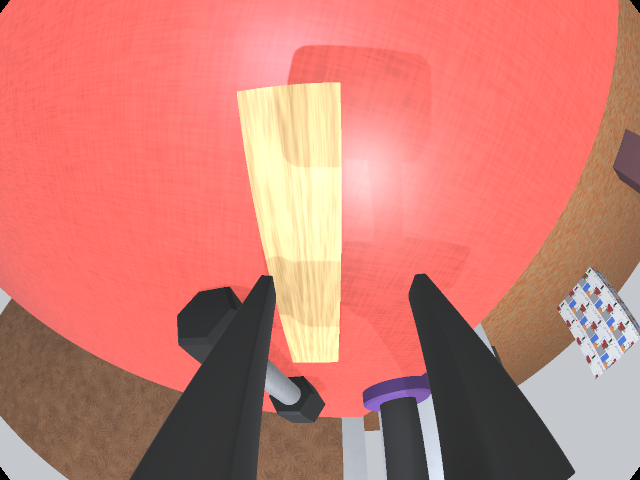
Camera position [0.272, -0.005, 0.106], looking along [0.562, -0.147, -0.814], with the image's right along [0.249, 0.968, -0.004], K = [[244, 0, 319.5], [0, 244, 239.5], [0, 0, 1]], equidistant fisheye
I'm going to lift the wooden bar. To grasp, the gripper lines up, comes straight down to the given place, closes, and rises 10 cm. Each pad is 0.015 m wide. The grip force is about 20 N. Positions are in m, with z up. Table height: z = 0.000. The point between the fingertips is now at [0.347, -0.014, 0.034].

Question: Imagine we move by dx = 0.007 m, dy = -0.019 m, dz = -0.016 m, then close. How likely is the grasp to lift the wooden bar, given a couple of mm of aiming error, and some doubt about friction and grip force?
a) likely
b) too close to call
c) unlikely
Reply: b

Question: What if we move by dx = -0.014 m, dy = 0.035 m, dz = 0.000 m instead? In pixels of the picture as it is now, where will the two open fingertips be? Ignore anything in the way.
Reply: [348, 245] and [483, 244]

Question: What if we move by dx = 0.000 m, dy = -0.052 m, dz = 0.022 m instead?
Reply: [168, 332] and [295, 346]
